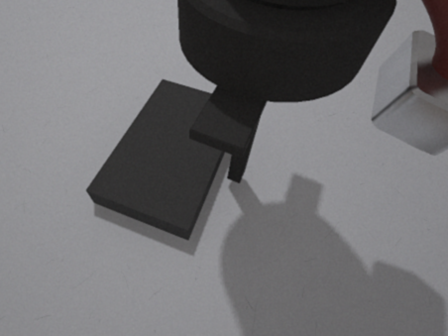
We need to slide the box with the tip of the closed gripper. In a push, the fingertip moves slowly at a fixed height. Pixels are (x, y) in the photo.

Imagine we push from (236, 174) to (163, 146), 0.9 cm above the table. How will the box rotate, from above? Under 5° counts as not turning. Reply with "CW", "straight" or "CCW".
straight
